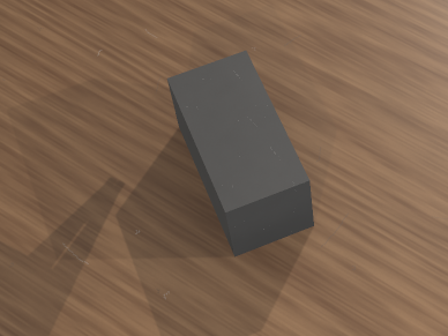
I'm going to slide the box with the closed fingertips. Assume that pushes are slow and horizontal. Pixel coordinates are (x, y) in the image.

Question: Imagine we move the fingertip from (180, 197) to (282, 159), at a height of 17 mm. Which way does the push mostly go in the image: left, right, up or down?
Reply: right

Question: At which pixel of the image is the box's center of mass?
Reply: (240, 152)

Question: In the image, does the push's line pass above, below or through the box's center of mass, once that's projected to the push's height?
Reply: Below it

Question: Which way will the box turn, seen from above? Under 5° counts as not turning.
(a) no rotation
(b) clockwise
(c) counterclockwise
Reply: c
